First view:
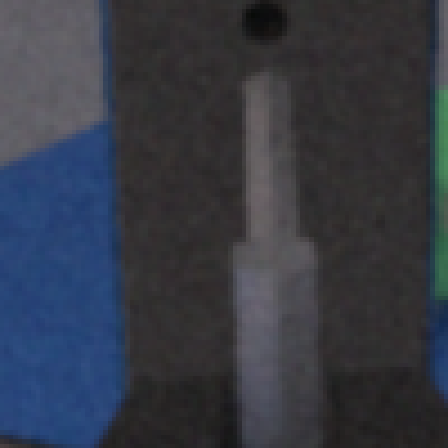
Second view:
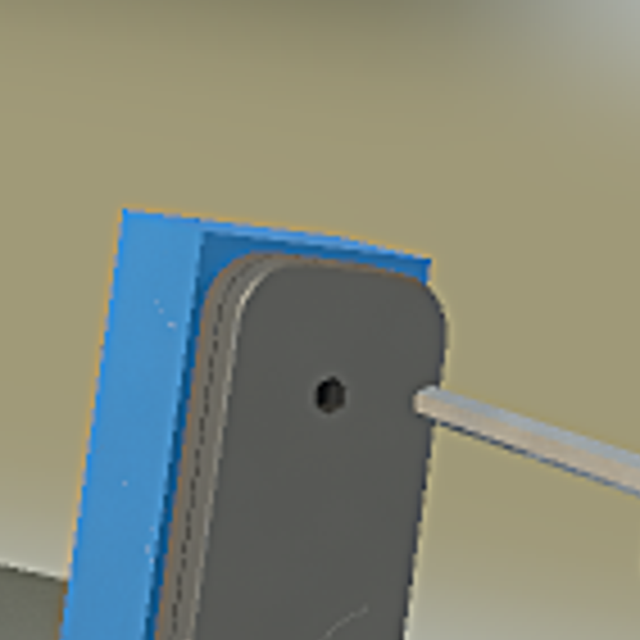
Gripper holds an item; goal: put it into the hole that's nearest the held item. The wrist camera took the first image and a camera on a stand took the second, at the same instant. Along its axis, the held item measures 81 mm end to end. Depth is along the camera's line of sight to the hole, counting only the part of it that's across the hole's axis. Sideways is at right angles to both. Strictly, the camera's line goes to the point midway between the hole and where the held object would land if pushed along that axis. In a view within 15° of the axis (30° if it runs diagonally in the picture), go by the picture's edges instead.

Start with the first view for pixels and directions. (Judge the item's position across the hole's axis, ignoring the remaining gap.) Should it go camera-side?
No.
